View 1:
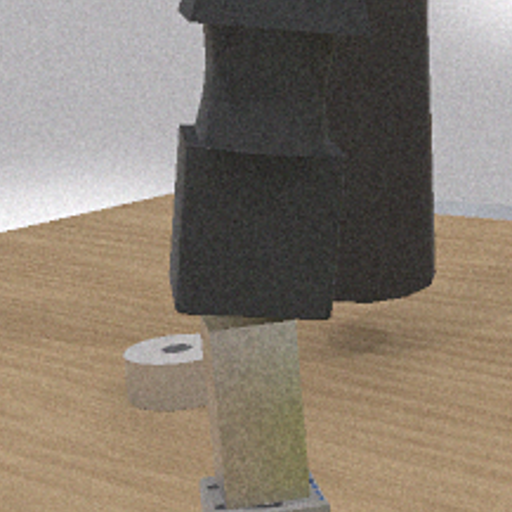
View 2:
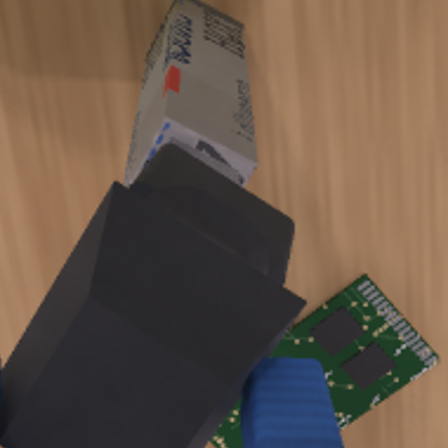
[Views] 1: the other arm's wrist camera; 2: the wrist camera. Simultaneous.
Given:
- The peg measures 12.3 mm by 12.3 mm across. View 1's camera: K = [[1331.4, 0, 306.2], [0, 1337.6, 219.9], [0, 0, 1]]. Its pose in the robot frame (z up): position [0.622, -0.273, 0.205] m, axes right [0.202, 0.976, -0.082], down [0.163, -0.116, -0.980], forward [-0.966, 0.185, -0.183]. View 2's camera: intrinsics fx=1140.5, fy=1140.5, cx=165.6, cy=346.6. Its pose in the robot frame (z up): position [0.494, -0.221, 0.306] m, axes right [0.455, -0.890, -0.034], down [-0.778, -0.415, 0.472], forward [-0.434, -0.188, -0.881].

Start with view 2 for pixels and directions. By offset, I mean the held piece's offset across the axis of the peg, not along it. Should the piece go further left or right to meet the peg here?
left
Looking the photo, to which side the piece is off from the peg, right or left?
Right
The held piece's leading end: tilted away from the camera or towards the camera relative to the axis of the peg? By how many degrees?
Away, 6°
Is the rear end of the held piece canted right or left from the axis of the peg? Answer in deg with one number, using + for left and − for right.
7
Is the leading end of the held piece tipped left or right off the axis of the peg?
Right
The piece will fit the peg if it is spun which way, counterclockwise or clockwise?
counterclockwise
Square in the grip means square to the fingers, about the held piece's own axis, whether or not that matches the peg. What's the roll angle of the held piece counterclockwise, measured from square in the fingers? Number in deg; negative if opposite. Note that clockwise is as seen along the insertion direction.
-29
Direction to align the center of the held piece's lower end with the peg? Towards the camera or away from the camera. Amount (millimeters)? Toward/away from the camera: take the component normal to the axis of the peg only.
Away, 2.4 mm
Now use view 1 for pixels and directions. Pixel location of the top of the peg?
(245, 315)
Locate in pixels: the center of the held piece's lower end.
(246, 297)
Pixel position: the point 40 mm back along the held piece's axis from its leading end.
(269, 13)
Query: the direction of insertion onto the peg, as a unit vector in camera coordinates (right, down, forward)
[0.08, 0.98, 0.18]
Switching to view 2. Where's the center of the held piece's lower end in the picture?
(192, 244)
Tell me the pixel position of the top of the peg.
(184, 250)
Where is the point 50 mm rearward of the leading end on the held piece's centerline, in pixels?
(124, 387)
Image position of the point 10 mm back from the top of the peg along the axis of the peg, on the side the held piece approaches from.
(182, 280)
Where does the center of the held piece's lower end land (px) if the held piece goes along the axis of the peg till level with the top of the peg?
(192, 235)
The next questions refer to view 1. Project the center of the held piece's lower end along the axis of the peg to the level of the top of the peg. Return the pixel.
(249, 319)
